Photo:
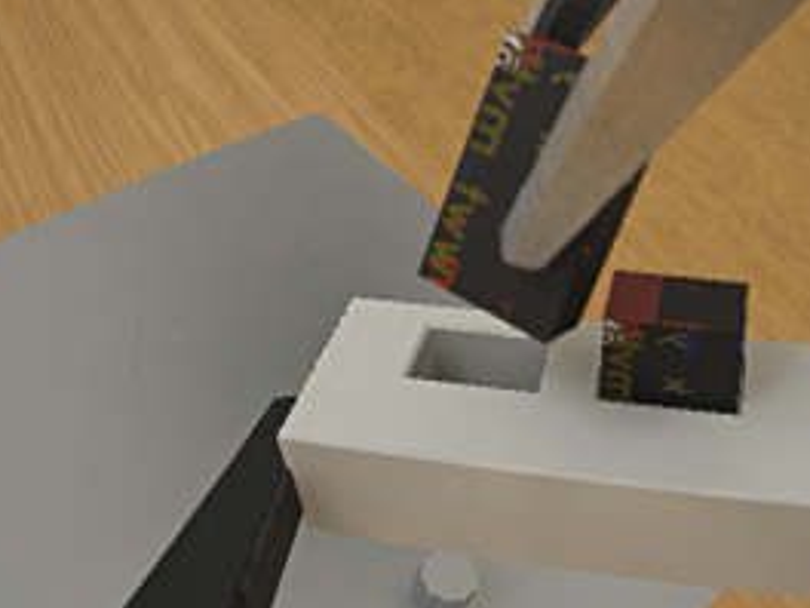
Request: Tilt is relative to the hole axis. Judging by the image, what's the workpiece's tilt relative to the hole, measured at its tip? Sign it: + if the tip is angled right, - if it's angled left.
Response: -25°
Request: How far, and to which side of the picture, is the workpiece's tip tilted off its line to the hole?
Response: 25° to the left
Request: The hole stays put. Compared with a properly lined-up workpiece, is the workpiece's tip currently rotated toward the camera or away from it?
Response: The tip is rotated 16° toward the camera.
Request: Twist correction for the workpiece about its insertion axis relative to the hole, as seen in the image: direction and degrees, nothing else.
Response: counterclockwise 17°
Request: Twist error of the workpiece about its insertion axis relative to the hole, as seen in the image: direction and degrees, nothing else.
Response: clockwise 17°
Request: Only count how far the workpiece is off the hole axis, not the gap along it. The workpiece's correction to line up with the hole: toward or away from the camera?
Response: Away
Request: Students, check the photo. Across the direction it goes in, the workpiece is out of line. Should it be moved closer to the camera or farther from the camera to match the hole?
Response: Farther
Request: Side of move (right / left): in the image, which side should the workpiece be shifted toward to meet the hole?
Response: Left
